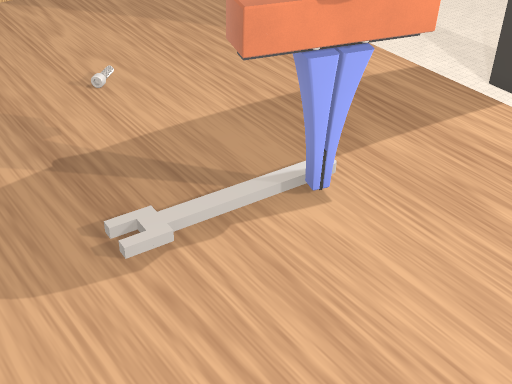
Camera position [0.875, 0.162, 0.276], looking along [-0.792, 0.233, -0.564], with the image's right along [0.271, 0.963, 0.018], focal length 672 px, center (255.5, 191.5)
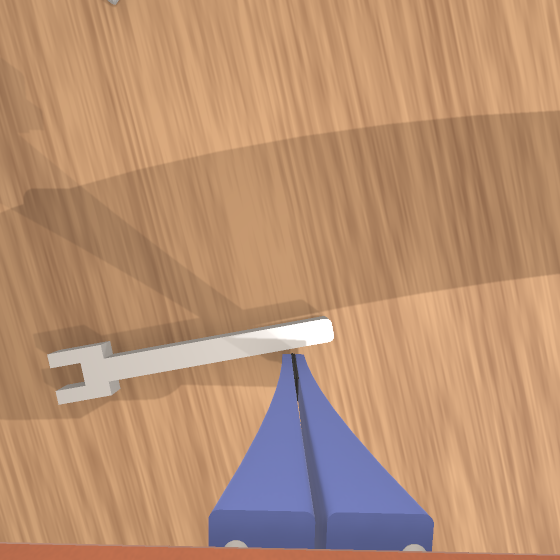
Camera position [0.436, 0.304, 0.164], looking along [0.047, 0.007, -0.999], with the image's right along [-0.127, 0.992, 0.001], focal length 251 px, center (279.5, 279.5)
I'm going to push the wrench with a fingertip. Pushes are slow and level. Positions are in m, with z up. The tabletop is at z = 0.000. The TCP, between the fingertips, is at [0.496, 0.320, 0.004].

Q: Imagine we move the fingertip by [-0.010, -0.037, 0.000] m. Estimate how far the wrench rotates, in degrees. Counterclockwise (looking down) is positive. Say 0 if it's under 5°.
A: 11

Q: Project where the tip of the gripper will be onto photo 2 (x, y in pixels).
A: [237, 341]

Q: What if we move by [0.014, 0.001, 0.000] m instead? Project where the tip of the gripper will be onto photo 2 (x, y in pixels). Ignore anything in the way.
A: [291, 383]
